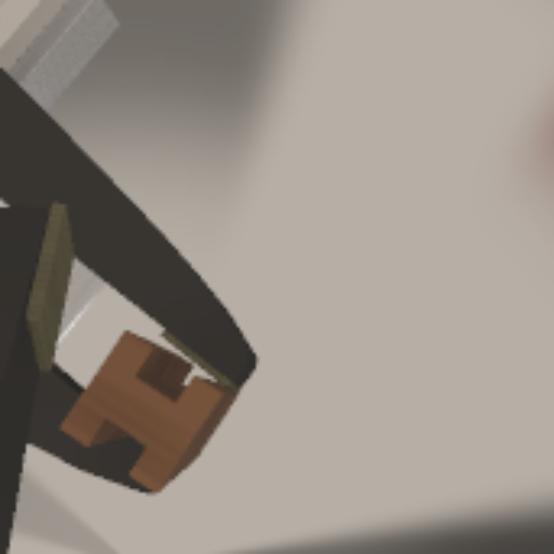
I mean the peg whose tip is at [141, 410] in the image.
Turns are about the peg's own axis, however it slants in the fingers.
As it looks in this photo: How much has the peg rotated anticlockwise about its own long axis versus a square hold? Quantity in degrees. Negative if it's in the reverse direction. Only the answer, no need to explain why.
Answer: 5

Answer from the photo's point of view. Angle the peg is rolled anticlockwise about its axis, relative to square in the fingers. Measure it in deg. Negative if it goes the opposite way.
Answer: 5

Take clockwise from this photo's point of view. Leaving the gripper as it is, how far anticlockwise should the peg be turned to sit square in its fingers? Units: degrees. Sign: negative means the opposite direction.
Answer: -5
